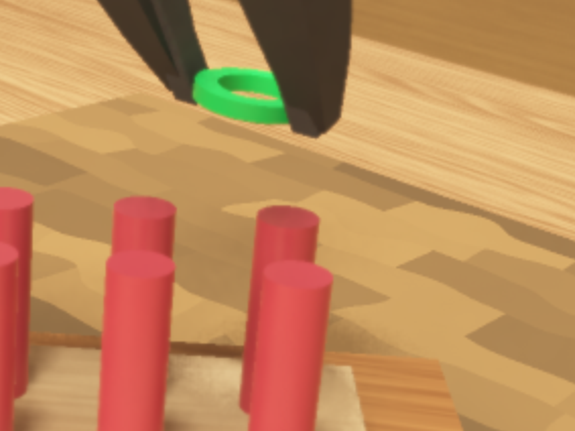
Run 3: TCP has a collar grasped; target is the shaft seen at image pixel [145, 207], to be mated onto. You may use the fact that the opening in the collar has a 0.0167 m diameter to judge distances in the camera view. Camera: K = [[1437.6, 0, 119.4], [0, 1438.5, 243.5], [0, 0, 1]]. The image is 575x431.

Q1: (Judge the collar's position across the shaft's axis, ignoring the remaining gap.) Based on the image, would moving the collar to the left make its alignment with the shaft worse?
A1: No
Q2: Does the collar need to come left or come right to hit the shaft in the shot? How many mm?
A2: Left, 21 mm
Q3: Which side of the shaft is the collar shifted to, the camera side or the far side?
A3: The far side, 24 mm.
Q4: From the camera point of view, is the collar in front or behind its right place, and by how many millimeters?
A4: Behind, 24 mm
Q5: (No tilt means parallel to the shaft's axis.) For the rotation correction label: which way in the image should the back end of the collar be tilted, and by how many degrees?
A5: Left, 4°
